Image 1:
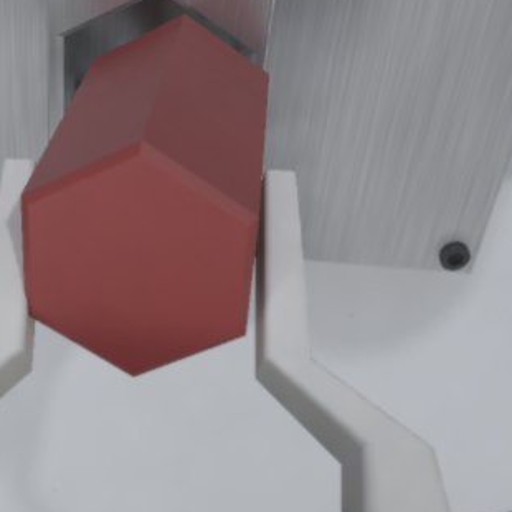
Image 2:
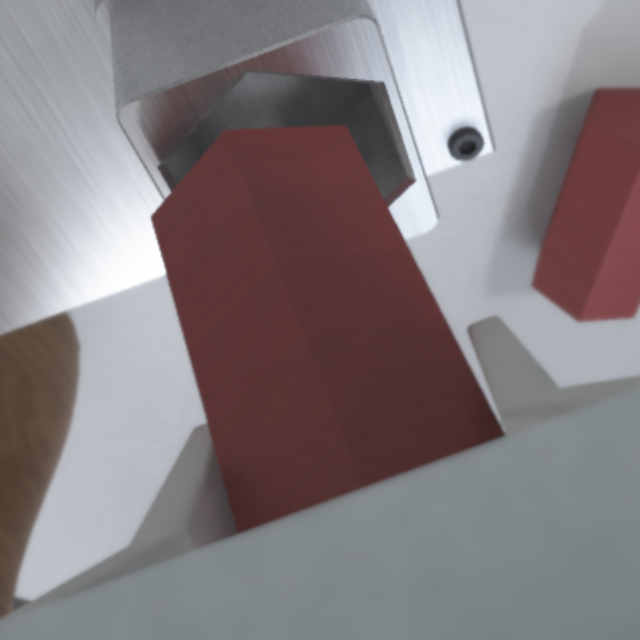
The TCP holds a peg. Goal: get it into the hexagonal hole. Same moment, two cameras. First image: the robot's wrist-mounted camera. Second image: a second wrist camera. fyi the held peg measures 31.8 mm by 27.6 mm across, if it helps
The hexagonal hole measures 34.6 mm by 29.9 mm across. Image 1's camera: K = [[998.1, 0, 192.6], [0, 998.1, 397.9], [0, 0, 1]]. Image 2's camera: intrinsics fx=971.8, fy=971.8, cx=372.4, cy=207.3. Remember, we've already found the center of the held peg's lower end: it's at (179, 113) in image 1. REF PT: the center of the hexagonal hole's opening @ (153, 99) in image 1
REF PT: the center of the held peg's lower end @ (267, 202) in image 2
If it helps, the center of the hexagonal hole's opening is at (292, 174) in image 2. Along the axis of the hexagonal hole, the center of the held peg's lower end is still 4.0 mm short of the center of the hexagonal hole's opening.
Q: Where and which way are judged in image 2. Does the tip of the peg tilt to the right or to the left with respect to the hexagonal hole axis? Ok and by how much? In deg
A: Left, 6 degrees
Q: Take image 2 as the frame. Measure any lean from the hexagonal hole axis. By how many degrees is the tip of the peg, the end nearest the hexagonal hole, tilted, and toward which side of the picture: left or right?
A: 6° to the left
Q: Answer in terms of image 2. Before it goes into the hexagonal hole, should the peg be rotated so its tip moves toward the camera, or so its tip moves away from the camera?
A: It should be rotated so its tip moves away from the camera.
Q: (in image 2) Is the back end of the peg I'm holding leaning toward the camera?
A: No.
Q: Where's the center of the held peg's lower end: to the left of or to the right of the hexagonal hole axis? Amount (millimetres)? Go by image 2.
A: Left, 4.3 mm
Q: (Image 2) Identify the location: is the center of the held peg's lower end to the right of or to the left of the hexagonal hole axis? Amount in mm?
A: Left, 4.3 mm
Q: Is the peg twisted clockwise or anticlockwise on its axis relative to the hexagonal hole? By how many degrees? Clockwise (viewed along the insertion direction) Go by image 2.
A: Anticlockwise, 2 degrees
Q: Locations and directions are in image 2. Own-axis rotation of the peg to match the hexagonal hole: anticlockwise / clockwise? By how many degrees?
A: Clockwise, 2 degrees
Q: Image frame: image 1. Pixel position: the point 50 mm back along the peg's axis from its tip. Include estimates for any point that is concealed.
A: (140, 255)
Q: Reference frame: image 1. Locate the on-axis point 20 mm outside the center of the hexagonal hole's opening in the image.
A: (148, 159)
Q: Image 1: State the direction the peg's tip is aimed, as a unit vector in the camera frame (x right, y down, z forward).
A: [0.08, -0.58, 0.81]
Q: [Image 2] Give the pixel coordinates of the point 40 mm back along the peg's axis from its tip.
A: (366, 451)
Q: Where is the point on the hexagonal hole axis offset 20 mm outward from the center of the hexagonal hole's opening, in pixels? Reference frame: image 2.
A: (320, 273)
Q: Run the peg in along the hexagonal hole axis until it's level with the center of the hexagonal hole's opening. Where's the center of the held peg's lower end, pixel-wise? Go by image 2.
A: (262, 184)
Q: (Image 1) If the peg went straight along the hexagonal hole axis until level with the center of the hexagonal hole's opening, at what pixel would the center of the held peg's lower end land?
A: (180, 102)
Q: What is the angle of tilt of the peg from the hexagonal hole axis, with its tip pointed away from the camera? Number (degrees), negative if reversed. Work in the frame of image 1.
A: 6
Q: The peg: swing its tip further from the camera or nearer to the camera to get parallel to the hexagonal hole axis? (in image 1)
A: Nearer
